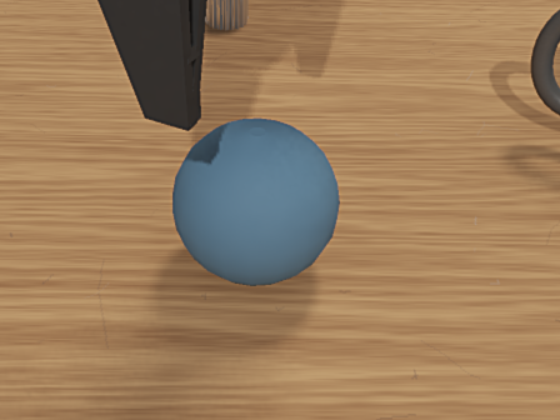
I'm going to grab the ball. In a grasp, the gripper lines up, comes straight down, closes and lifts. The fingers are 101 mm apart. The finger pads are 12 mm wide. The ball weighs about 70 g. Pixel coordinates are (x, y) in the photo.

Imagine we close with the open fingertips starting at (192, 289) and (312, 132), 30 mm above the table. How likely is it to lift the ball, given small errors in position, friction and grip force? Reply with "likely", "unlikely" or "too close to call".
likely
